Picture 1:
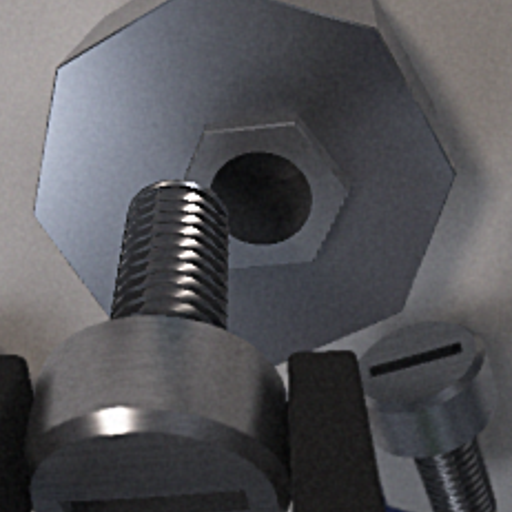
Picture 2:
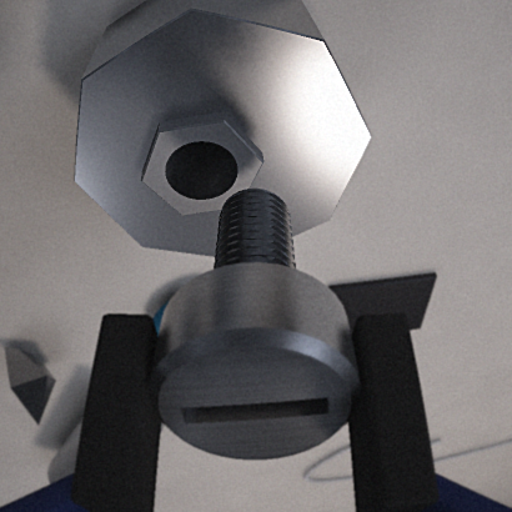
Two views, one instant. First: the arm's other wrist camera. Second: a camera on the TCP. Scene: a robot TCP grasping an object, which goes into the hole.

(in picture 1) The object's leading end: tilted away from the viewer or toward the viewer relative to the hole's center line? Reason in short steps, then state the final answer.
If it were straight, the object would be seen about 29° from end-on
It's seen about 38° from end-on
Its rear end leans 38 - 29 = 9° away from the viewer, so its leading end points toward the viewer
Answer: Toward
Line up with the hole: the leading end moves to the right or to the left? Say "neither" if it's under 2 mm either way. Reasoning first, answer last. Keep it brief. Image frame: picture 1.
Leading end at (178, 218), hole at (260, 199)
Gap along the axis ≈ 13.6 mm
Pushed straight in, it lands at (191, 180)
Its miss has a component of 71.9 px to the left
Scale that way ≈ 6.03 px/mm
Offset = 71.9 / 6.03 = 11.9 mm
Answer: Right
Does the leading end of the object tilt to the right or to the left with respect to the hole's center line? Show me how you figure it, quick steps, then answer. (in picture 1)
Leading end at (178, 218)
50 mm back along its center line: (154, 494)
If it were straight, that would be at (105, 437)
The difference has a component of 59.8 px to the right
At about 9.34 px/mm, that's 59.8 / 9.34 = 6.4 mm
Its rear end leans asin(6.4 / 50) = 7° that way, so its leading end points to the left
Answer: Left
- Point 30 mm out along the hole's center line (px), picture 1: (244, 296)
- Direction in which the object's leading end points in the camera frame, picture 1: [-0.01, -0.57, 0.82]
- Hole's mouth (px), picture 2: (201, 171)
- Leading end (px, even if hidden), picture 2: (254, 217)
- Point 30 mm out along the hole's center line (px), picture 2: (202, 265)
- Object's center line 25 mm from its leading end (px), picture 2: (254, 290)
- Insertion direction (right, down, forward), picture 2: [-0.08, -0.71, 0.70]
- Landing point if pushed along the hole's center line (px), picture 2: (249, 180)
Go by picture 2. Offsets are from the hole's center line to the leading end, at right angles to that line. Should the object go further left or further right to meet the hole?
left
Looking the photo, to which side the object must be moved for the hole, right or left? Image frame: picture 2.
Left
